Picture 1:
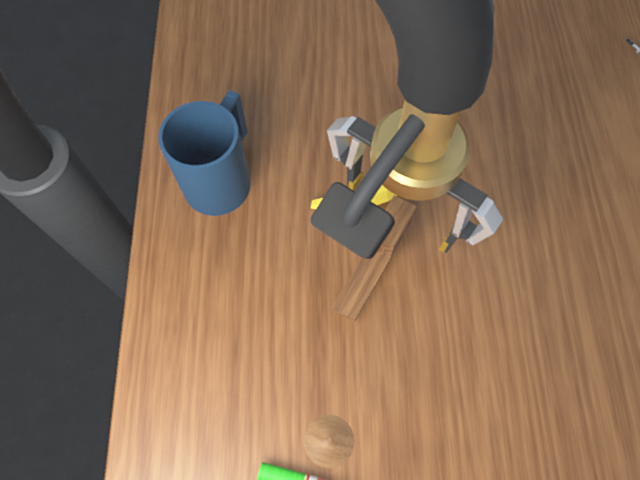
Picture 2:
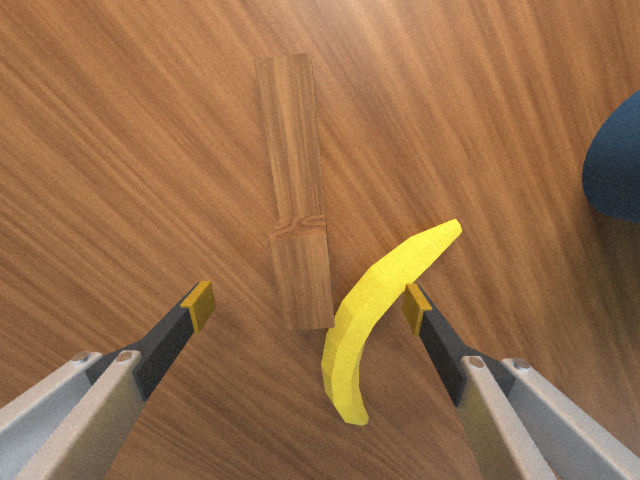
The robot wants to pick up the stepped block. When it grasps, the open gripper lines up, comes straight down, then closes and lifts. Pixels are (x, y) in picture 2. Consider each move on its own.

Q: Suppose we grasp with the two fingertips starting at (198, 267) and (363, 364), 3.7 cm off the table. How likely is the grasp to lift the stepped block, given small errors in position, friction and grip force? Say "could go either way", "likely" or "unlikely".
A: unlikely

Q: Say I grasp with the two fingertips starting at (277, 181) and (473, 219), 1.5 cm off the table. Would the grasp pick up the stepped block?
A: No.

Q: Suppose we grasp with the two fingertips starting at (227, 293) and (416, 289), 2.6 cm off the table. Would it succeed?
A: Yes

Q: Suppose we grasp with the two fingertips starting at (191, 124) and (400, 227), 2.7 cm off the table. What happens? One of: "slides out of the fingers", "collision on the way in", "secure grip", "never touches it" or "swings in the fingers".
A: never touches it
